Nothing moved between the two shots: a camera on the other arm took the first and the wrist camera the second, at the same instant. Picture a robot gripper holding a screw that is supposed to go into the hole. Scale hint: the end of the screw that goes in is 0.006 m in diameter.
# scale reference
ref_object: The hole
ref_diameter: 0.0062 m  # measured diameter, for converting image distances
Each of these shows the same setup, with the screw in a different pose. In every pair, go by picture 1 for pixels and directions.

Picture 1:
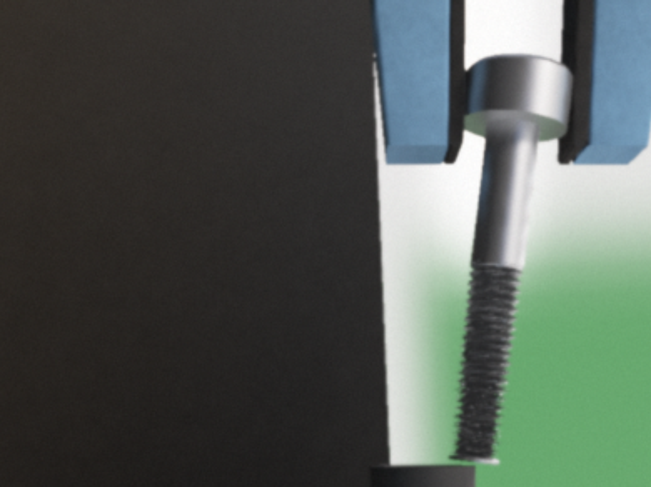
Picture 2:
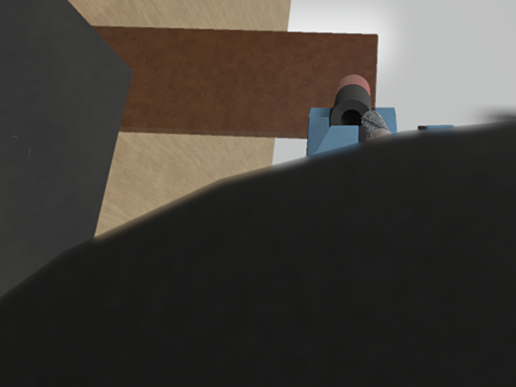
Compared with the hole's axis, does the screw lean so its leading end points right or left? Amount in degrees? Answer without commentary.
Left, 5.8°

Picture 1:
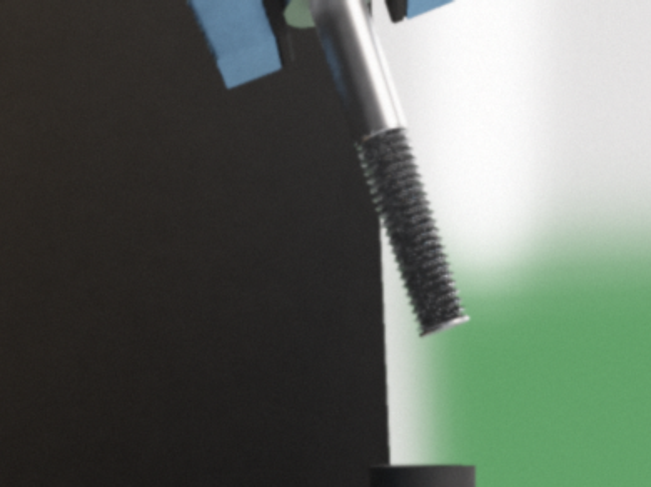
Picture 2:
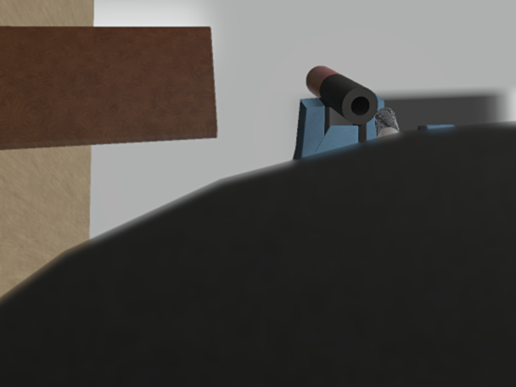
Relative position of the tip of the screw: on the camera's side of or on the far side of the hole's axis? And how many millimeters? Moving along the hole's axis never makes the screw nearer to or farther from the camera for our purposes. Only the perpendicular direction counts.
0 mm
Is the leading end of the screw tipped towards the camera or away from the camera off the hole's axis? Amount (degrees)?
Away, 1.7°
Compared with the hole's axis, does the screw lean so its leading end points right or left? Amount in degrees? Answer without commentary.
Right, 19.4°

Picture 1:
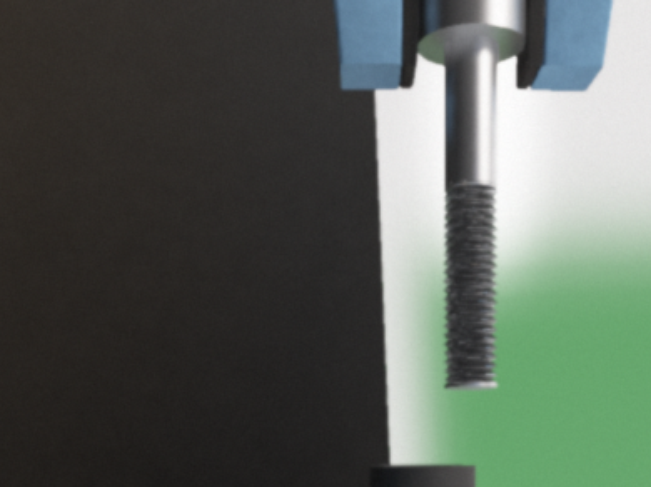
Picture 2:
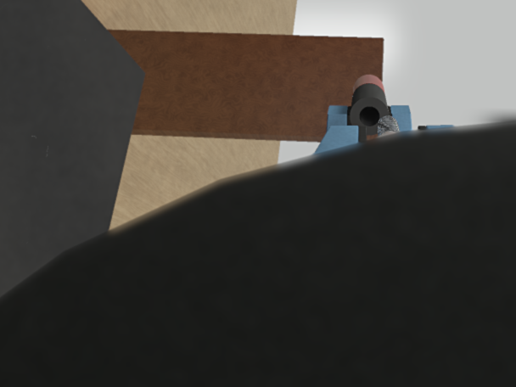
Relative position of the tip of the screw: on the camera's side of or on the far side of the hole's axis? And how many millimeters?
0 mm
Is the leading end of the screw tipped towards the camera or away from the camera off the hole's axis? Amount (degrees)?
Towards, 2.2°
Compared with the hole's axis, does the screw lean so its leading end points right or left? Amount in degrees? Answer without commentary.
Right, 0.8°

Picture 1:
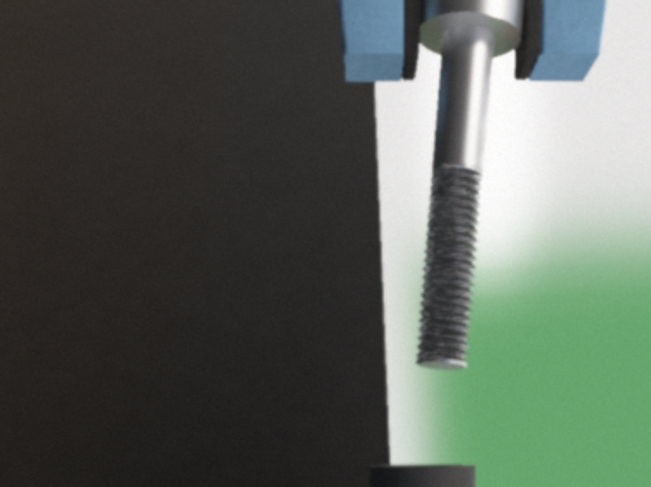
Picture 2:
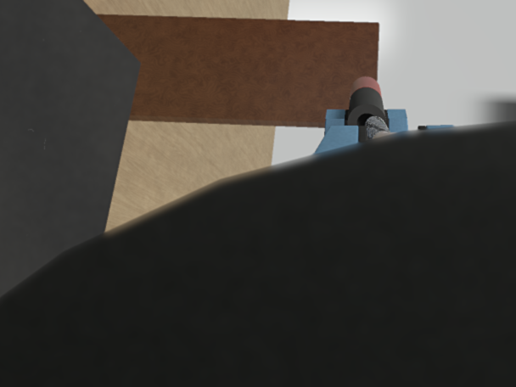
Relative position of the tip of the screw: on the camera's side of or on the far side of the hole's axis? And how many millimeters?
Far side, 2 mm
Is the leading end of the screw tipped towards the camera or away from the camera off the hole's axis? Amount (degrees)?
Towards, 4.6°
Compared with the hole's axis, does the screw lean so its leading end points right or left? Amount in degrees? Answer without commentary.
Left, 4.2°

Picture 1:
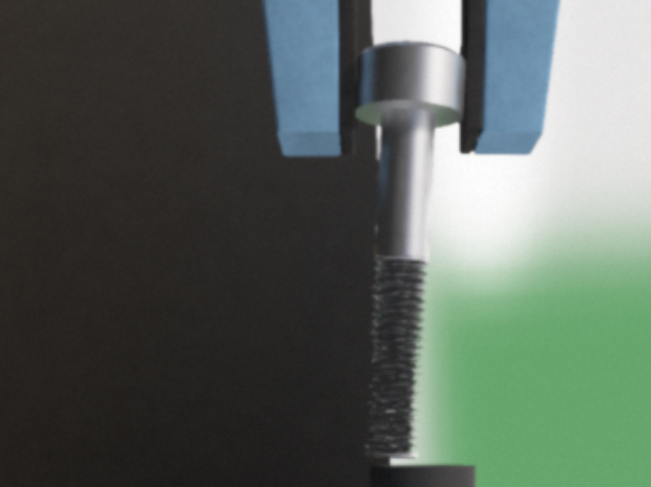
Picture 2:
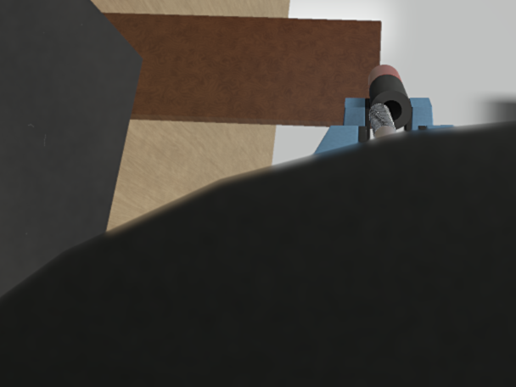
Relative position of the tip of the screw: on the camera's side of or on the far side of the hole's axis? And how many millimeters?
Camera's side, 1 mm
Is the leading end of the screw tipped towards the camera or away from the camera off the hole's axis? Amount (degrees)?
Away, 2.0°
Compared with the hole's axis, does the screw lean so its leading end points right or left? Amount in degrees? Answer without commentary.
Left, 2.7°

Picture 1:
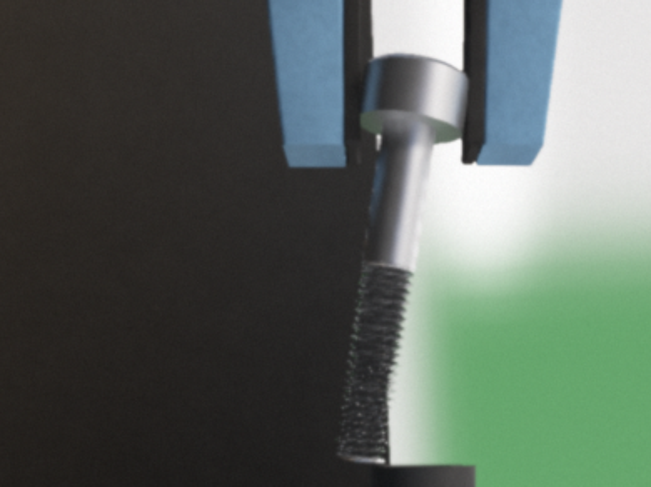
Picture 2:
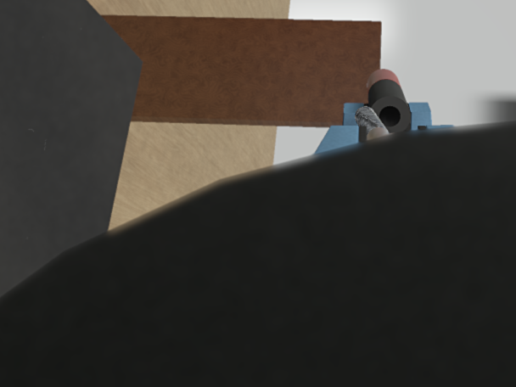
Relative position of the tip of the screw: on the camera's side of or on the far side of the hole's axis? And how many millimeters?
0 mm
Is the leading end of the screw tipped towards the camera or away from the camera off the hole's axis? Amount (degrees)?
Away, 0.6°
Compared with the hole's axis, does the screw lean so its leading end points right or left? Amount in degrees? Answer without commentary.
Left, 8.7°
